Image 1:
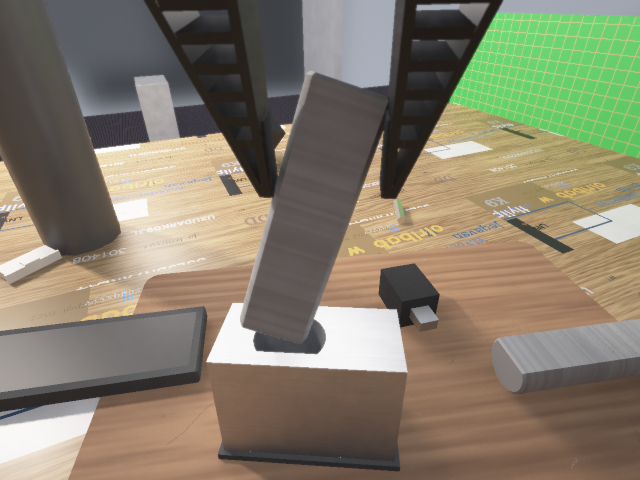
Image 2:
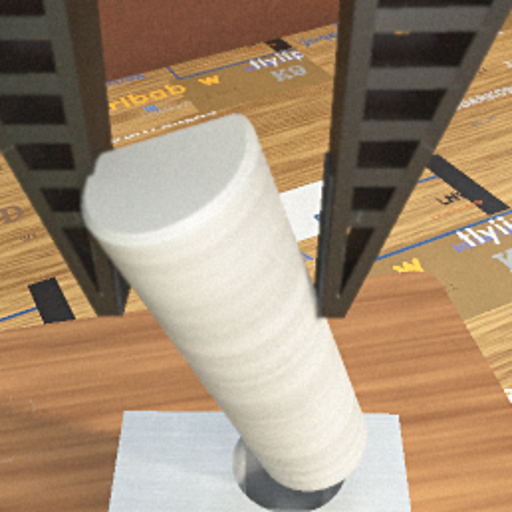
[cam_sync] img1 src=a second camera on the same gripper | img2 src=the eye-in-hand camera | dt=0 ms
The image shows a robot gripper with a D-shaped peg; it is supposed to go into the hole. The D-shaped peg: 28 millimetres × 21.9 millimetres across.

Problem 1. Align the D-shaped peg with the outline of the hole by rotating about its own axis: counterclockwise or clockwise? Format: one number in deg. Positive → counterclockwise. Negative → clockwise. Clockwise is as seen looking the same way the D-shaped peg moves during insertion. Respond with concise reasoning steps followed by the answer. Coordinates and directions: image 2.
Across its tip, its midline runs from (264, 447) to (363, 434)
Matched to the hole, that would run from (264, 447) to (363, 434)
So it's rolled about 0°
Final answer: 0

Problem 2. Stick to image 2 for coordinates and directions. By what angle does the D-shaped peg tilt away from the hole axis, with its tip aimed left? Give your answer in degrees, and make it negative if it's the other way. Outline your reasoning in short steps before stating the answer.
Tip at (312, 441)
50 mm back along its center line: (252, 331)
If it were straight, that would be at (329, 304)
The difference has a component of 73.6 px left
At about 5.17 px/mm, that's 73.6 / 5.17 = 14.2 mm
Its back end leans asin(14.2 / 50) = 16° that way, so its tip points right
Final answer: -16

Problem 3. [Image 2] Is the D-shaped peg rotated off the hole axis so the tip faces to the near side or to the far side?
far side

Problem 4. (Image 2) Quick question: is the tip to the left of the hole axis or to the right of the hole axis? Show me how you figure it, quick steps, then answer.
Tip at (312, 441), hole at (288, 462)
Gap along the axis ≈ 7.4 mm
Pushed straight in, it lands at (310, 456)
Its miss has a component of 21.1 px right
Scale that way ≈ 3.86 px/mm
Offset = 21.1 / 3.86 = 5.5 mm
Final answer: right

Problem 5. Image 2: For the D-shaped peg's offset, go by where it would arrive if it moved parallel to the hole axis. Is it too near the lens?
No

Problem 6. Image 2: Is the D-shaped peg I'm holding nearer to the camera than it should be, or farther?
It's farther than it should be.
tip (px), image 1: (274, 325)
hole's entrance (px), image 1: (289, 336)
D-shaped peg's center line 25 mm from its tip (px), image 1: (291, 272)
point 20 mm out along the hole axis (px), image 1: (287, 297)
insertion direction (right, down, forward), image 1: [0.00, 0.88, 0.47]
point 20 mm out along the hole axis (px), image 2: (292, 419)
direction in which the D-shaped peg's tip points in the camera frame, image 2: [0.36, 0.49, 0.80]
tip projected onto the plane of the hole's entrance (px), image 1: (275, 339)
